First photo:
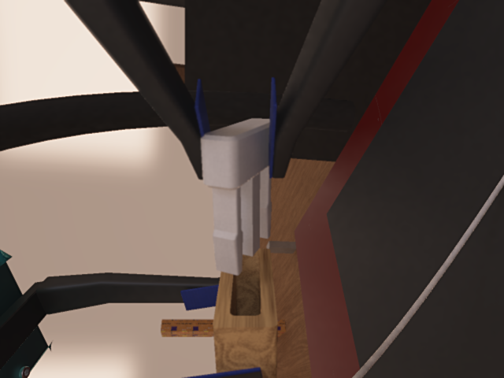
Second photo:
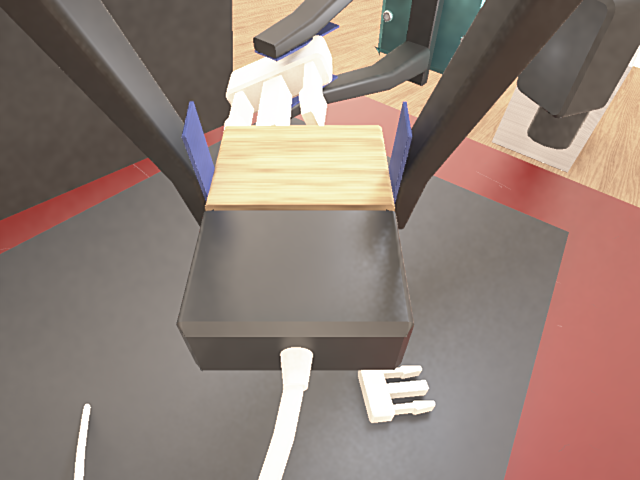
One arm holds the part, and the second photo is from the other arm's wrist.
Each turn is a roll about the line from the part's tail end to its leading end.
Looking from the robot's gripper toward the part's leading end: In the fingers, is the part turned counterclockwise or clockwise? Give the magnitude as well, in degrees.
23° clockwise
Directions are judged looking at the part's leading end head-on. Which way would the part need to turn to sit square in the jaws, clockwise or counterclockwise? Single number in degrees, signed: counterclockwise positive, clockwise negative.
-23
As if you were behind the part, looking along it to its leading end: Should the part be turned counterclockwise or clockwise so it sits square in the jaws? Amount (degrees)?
23° counterclockwise
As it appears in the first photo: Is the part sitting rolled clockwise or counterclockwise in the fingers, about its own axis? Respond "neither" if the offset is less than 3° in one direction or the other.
Clockwise
